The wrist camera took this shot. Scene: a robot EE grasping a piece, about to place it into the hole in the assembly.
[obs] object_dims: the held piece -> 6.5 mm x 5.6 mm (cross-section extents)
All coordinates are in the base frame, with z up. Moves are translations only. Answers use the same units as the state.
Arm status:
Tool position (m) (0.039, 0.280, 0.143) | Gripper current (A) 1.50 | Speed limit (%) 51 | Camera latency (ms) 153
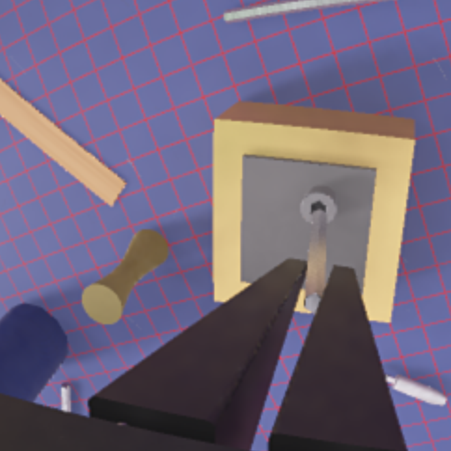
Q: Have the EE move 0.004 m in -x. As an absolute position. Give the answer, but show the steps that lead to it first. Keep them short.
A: Now at (0.039, 0.280, 0.143)
Move by (-0.004, 0.000, 0.000)
x: 0.039 - 0.004 = 0.035
y: 0.280 + 0.000 = 0.280
z: 0.143 + 0.000 = 0.143
Answer: (0.035, 0.280, 0.143)
